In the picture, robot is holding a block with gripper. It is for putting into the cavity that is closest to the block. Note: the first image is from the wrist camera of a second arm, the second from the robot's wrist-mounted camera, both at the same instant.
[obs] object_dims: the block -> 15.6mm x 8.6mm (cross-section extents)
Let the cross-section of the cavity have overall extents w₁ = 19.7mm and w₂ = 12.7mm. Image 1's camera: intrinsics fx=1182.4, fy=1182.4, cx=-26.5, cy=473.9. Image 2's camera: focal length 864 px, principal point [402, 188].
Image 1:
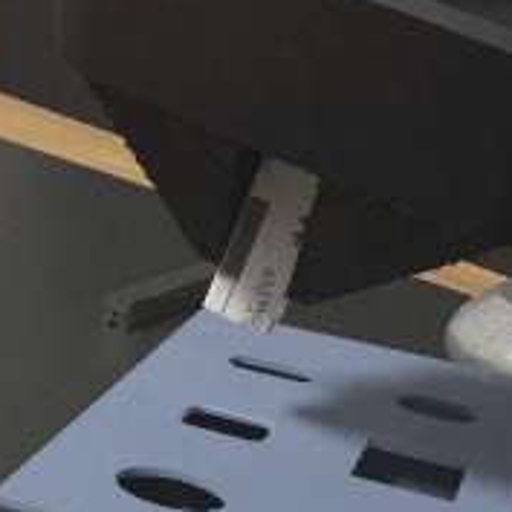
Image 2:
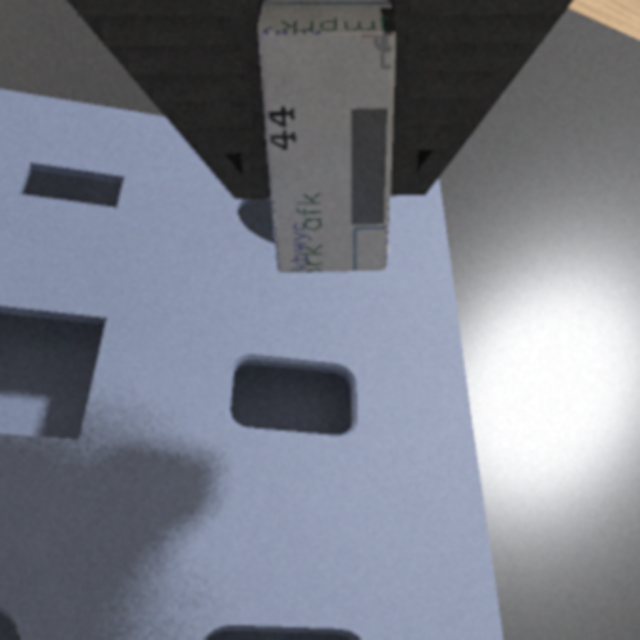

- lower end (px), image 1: [240, 314]
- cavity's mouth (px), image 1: [227, 422]
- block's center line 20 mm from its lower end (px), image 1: [274, 233]
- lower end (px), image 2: [332, 251]
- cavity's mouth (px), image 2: [294, 394]
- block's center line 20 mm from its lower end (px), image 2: [329, 138]
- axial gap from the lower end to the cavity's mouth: 28.2 mm
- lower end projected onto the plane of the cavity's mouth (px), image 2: [295, 364]
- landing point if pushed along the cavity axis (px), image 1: [219, 430]
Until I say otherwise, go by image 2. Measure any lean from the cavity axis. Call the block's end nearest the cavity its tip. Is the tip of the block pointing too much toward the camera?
Yes
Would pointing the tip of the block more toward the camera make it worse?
Yes
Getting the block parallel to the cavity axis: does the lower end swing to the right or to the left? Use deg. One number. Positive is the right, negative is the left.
-14
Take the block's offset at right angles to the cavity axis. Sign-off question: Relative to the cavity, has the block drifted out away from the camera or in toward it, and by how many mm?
Out away from the camera, 5.6 mm
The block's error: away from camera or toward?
Away from the camera.
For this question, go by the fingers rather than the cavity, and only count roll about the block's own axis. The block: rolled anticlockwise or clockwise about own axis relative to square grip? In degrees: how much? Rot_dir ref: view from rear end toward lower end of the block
0°
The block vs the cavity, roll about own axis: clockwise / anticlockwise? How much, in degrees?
0°
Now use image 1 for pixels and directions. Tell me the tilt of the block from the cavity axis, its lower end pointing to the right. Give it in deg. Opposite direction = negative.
-12
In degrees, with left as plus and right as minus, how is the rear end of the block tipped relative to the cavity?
-12°
